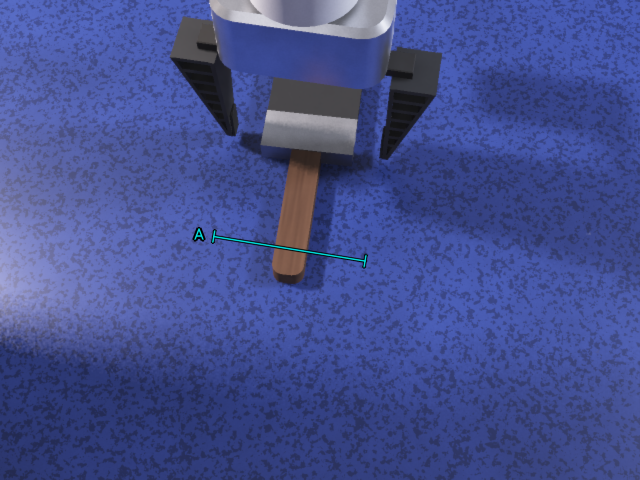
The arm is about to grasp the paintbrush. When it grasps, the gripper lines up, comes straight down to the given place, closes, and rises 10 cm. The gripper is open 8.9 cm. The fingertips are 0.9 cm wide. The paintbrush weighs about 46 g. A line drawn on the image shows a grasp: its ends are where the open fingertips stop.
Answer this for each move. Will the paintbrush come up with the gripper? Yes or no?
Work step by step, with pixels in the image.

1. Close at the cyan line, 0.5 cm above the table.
Open fingertips: (213, 236) and (365, 261)
Way in: clear.
The fingers overlap it by 0.7 cm from their tips.
Width at the pads: 1.7 cm
Once gripped, the pads press on it head-on.
Weight: about 46 g
Center of mass: (308, 142), 7.3 cm horizontally from the middle of where it's gripped
The pads can hold that.
Answer: Yes
